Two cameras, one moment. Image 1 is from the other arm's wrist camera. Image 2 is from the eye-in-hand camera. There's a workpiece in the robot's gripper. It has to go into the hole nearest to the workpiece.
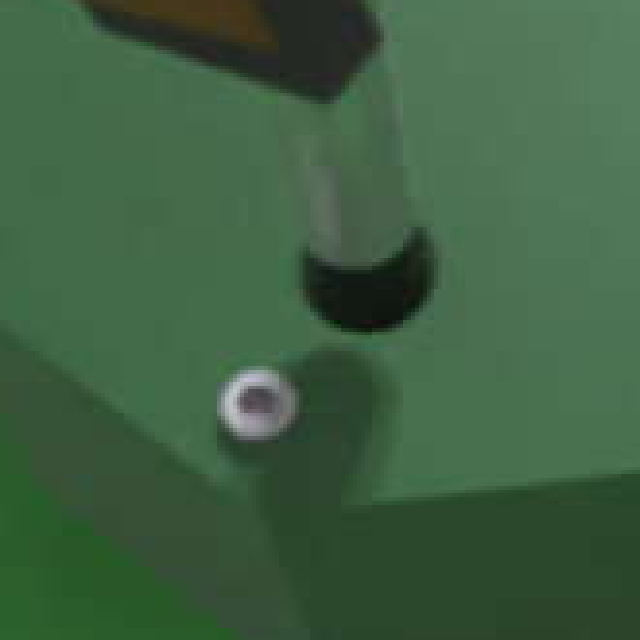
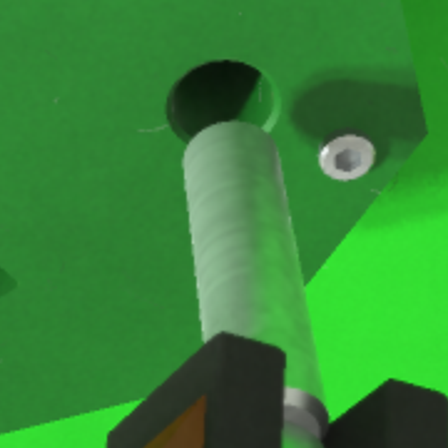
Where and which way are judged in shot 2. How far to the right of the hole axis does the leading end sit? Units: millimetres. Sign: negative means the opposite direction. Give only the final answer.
-0.1
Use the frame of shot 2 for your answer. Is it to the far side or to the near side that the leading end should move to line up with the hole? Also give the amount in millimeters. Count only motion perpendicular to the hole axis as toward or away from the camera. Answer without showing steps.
Far side, 0.2 mm
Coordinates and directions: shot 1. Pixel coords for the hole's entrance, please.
(366, 272)
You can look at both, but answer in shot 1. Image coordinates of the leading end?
(357, 219)
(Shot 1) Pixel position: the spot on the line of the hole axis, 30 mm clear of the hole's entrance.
(315, 52)
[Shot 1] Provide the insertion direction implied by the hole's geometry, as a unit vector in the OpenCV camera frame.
[0.02, 0.37, 0.93]
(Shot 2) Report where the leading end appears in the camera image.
(230, 154)
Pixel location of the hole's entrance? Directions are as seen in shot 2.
(223, 106)
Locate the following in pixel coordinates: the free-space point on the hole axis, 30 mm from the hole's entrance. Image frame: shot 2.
(256, 319)
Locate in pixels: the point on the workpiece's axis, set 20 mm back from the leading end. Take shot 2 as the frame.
(252, 300)
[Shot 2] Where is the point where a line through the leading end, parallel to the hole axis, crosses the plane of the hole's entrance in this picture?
(222, 104)
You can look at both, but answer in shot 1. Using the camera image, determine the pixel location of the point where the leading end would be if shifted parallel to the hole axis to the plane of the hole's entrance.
(369, 271)
